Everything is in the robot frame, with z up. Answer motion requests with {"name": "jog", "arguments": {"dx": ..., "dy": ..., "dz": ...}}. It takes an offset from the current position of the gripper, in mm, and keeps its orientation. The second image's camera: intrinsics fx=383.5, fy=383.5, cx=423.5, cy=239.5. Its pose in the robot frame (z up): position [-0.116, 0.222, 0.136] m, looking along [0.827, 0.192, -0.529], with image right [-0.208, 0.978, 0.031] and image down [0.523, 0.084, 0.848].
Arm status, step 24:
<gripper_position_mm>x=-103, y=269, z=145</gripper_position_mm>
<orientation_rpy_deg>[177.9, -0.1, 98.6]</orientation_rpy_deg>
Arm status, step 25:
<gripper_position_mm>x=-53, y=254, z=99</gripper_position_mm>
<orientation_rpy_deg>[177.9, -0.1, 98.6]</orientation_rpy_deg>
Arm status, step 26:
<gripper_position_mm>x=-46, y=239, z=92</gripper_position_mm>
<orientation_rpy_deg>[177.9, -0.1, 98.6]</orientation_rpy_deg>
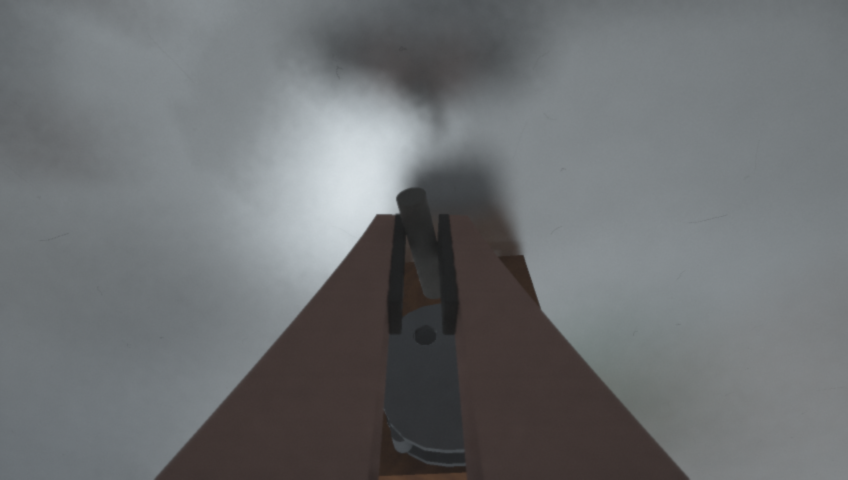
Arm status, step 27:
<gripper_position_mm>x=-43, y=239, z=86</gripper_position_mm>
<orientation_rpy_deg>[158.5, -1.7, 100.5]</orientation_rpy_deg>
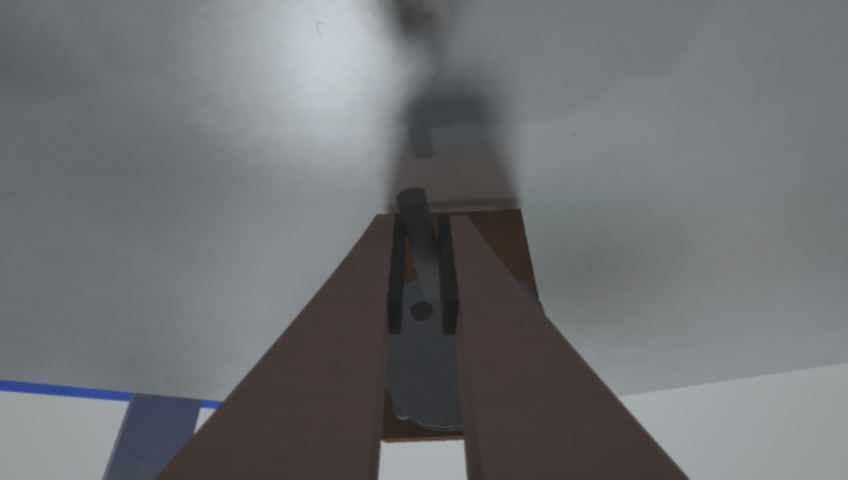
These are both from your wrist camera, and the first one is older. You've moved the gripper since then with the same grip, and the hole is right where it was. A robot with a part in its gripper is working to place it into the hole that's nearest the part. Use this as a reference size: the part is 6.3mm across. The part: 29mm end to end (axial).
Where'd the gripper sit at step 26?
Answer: x=-46, y=239, z=92
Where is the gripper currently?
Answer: x=-43, y=239, z=86
